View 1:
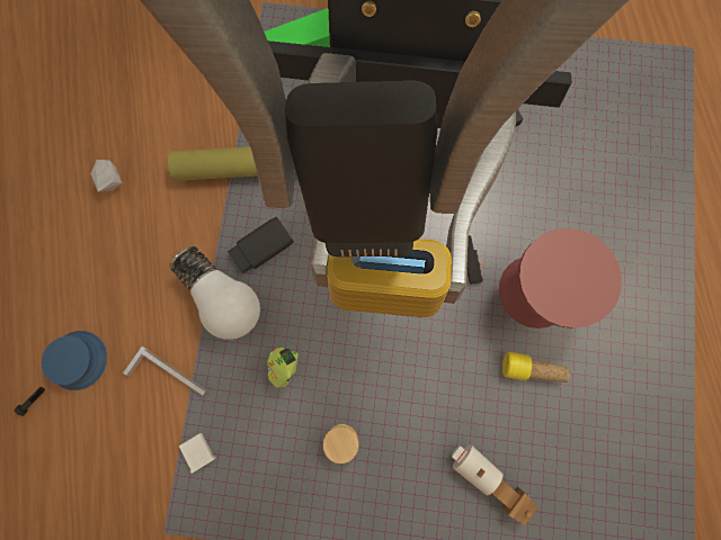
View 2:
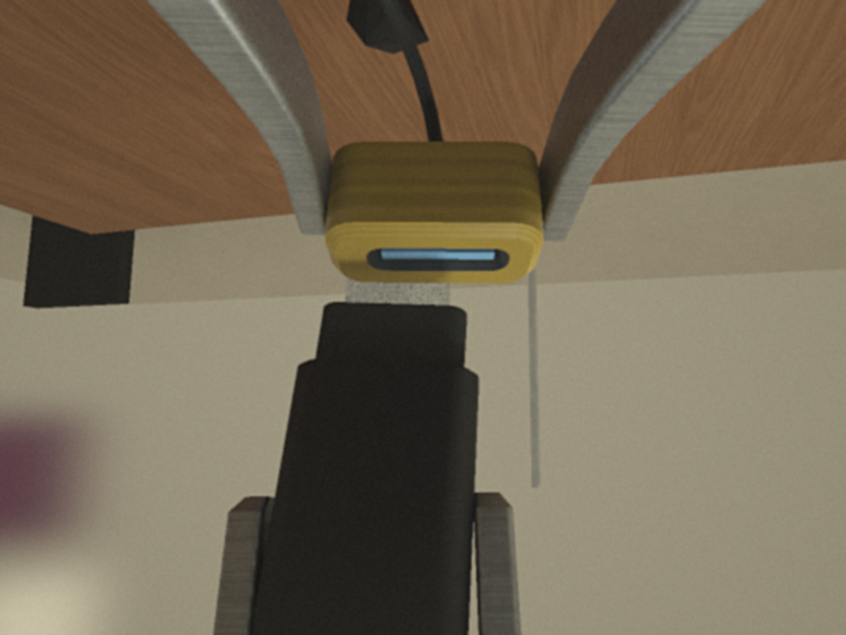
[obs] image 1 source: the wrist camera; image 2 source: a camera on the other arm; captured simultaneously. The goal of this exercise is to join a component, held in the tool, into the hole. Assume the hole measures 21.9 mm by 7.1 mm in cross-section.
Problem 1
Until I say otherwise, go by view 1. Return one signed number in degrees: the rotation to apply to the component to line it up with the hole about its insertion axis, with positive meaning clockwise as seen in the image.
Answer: 5
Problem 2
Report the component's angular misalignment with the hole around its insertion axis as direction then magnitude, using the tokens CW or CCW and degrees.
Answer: CCW 5
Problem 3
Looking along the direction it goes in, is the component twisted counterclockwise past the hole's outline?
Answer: Yes.
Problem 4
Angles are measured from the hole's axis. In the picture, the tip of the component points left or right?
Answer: right
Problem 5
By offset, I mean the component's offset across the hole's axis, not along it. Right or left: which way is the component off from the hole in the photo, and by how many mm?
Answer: Left, 6.3 mm
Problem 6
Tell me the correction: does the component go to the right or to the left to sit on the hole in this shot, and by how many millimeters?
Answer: To the right, 6.3 millimeters
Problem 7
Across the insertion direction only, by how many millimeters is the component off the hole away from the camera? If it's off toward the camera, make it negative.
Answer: -1.1 mm
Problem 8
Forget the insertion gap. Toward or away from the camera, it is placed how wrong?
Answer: Too much toward the camera
